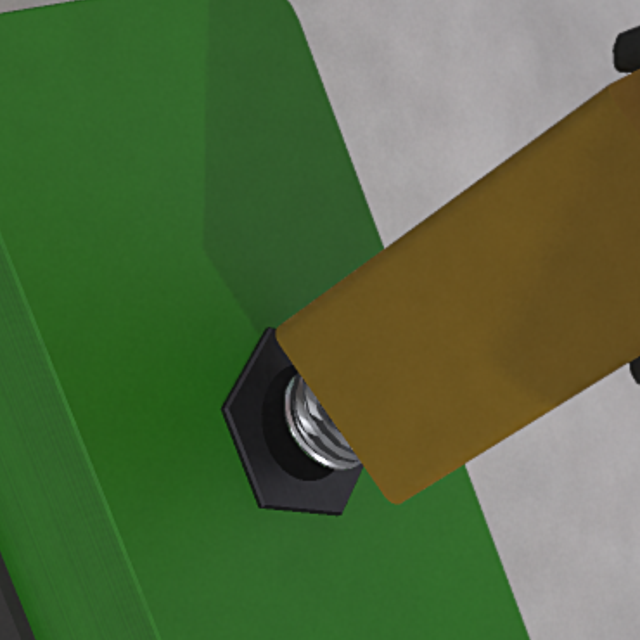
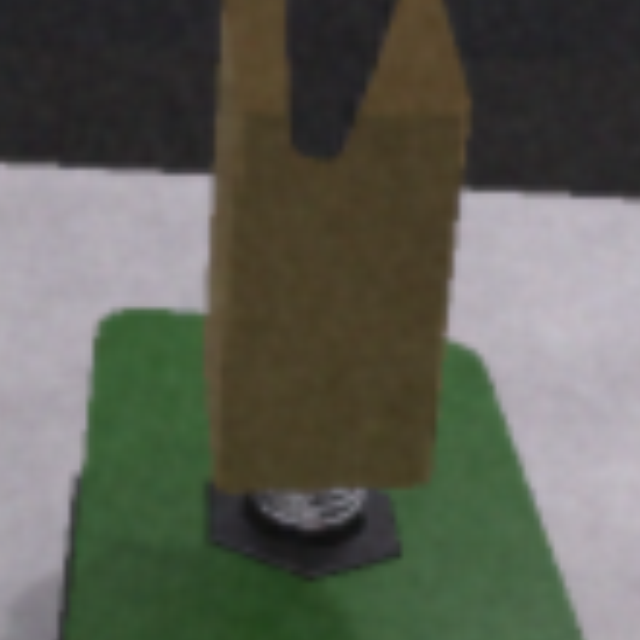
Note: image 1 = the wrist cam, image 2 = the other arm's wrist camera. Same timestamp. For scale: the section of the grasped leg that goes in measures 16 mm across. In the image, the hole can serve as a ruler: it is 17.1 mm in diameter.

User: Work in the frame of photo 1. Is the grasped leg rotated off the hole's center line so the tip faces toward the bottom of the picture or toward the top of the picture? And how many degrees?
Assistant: Down, 18 deg
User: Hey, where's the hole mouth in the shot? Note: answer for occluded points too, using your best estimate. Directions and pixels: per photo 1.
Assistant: [307, 421]
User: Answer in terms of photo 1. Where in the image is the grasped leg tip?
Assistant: [325, 420]
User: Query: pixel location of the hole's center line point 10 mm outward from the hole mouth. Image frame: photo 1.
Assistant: [354, 414]
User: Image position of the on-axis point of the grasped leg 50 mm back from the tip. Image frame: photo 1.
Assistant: [589, 242]
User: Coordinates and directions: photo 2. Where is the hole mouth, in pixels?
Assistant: [303, 513]
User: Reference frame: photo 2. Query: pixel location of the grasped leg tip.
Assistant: [308, 487]
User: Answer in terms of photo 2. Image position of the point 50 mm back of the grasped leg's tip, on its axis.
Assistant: [332, 181]
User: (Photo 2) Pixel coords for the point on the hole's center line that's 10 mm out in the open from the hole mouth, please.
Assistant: [313, 448]
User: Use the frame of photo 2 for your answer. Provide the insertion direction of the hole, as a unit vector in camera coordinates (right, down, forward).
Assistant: [-0.14, 0.84, 0.52]
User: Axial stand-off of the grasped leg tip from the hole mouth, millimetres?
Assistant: 4 mm
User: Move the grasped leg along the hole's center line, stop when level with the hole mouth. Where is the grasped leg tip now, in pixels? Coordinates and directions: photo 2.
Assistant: [304, 513]
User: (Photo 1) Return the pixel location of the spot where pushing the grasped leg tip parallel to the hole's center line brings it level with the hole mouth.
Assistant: [307, 422]
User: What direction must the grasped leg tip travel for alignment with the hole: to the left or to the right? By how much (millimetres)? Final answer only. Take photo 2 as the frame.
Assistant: 0 mm
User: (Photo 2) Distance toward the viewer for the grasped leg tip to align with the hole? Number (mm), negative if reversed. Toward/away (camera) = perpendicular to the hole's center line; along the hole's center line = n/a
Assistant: 0
